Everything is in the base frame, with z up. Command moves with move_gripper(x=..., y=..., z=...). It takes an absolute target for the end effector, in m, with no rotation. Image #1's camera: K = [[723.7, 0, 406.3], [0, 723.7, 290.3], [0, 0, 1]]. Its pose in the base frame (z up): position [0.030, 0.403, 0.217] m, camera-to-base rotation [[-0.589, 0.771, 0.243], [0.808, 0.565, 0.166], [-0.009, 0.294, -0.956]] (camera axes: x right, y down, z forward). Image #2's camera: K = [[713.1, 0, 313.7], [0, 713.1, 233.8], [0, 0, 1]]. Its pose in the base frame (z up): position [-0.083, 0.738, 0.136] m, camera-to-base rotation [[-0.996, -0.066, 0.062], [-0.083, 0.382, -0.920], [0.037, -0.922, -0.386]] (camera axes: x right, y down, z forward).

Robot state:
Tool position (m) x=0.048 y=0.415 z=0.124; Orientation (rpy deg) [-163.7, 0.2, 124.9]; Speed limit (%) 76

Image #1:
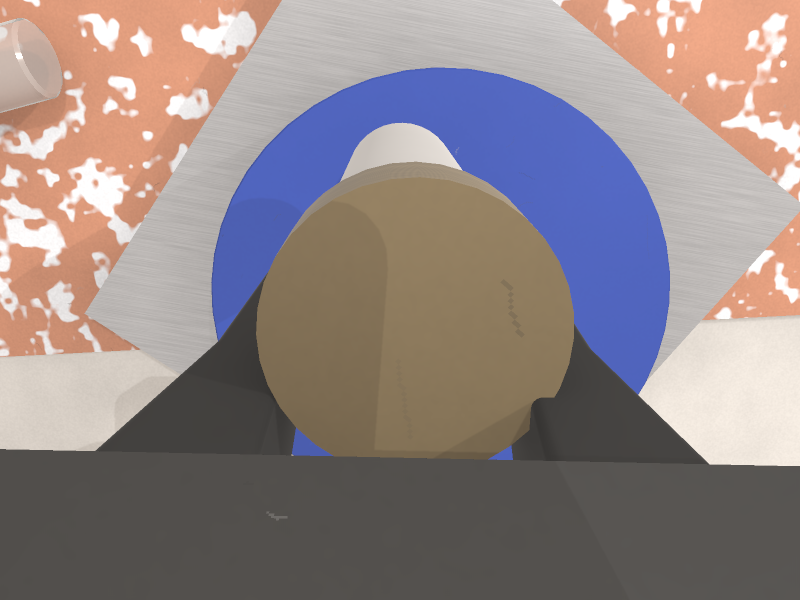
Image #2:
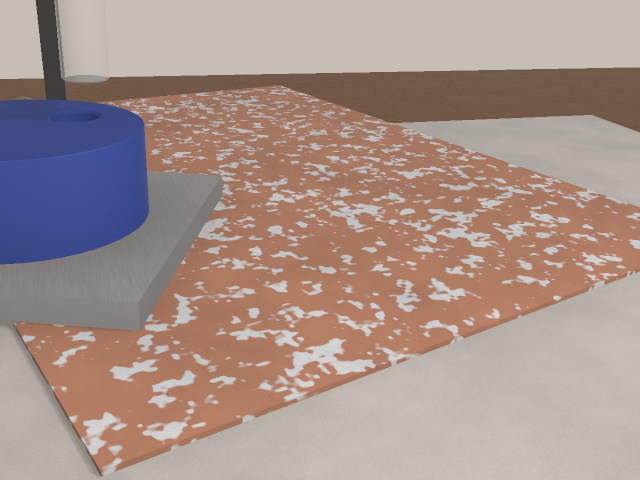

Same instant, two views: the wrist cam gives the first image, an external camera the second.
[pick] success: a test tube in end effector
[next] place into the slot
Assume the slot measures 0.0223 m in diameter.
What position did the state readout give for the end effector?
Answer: x=0.048 y=0.415 z=0.124
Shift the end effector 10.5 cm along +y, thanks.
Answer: move_gripper(x=0.048, y=0.520, z=0.124)
